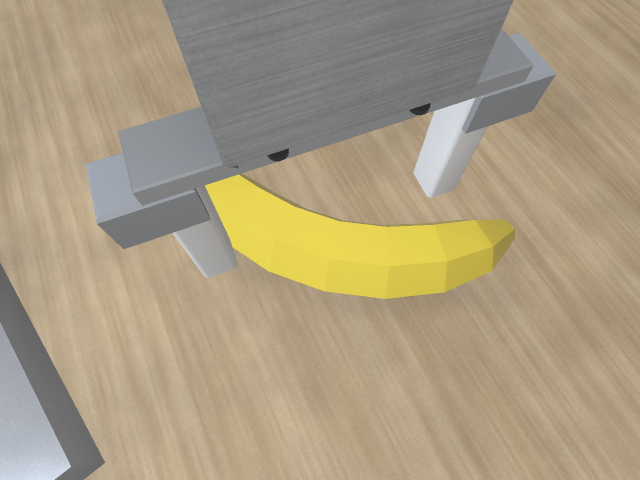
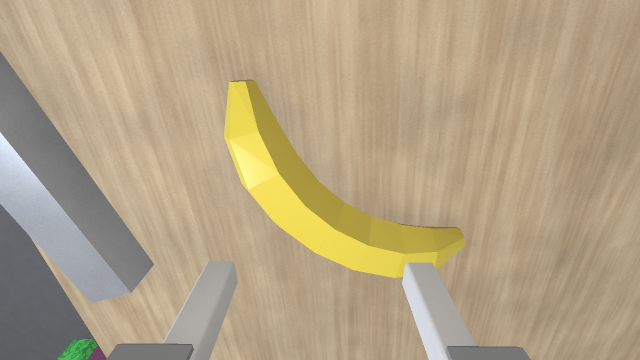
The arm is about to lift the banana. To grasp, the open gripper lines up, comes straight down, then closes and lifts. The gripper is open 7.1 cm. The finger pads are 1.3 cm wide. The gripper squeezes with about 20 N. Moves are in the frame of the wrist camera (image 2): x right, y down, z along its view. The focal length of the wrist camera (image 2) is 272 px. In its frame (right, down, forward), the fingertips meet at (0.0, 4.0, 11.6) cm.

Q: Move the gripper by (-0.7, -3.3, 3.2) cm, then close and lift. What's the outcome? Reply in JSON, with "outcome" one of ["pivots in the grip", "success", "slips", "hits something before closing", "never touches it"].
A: {"outcome": "success"}

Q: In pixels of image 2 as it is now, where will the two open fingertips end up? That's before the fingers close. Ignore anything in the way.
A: (241, 192) and (372, 193)

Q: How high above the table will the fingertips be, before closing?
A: 0.9 cm

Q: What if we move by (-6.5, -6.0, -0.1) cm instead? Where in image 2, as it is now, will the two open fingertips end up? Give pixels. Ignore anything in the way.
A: (83, 131) and (250, 132)

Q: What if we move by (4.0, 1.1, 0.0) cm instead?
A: (330, 299) and (498, 300)

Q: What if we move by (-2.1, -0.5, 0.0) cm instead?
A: (187, 261) and (354, 262)

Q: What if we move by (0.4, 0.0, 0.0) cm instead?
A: (245, 272) and (412, 274)

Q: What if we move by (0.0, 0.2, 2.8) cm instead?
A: (252, 258) and (387, 259)

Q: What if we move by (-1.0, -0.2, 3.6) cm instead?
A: (239, 248) and (366, 249)

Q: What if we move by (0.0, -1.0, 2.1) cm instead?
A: (249, 238) and (390, 239)
